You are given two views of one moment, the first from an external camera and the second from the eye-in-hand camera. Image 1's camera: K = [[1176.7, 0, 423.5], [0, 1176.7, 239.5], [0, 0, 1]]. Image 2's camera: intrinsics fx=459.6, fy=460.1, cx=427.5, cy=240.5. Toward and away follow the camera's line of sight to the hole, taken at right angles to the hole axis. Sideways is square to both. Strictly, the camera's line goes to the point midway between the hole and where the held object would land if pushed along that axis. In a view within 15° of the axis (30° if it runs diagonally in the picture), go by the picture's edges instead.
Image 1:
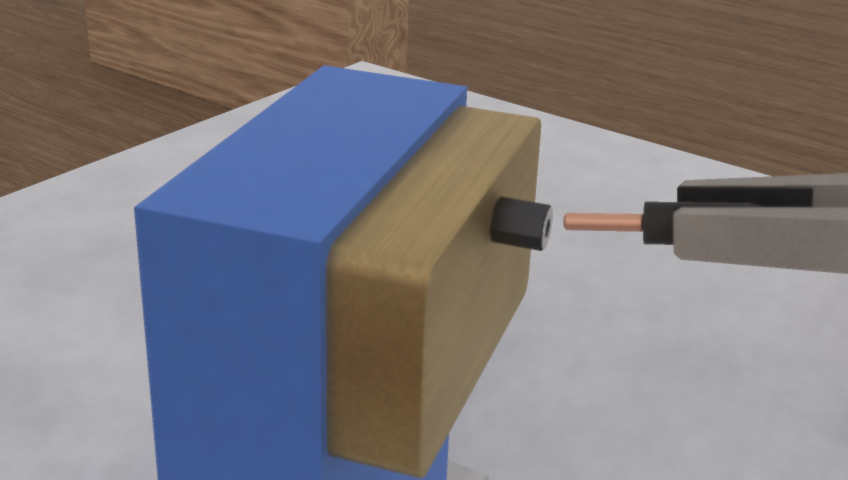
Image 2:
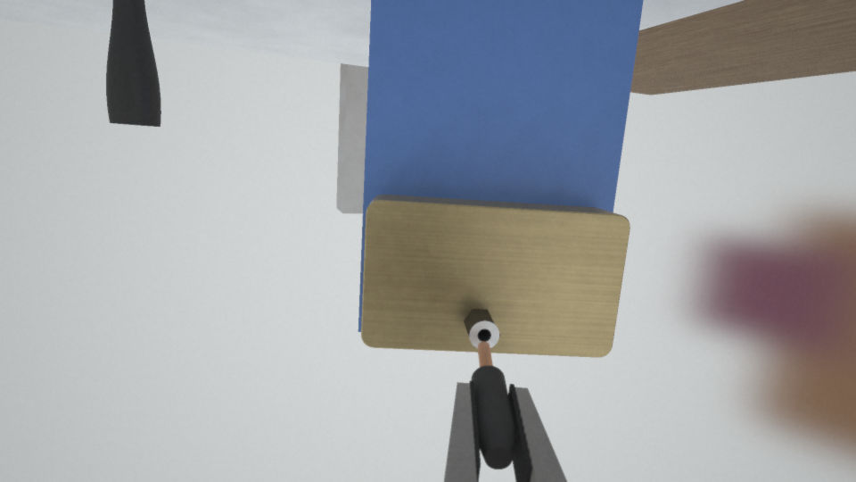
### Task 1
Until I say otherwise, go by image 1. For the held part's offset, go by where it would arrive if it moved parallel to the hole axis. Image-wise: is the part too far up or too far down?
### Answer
Too far up
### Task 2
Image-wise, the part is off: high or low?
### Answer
High
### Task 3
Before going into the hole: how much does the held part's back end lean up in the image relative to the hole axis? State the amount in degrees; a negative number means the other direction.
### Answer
9
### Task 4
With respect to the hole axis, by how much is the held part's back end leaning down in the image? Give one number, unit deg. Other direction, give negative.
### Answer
-9
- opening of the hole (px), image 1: [547, 228]
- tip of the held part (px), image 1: [564, 221]
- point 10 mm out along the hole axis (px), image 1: [590, 236]
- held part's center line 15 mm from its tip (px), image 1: [631, 222]
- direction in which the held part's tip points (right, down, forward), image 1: [-0.96, -0.02, 0.27]
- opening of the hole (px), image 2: [484, 335]
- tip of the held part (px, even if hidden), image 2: [483, 346]
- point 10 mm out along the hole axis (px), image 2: [489, 348]
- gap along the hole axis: 3.6 mm
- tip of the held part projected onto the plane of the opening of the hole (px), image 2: [481, 341]
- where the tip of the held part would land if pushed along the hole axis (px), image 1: [548, 218]
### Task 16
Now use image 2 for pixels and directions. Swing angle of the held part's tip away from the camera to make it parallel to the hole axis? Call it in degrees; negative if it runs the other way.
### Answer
5
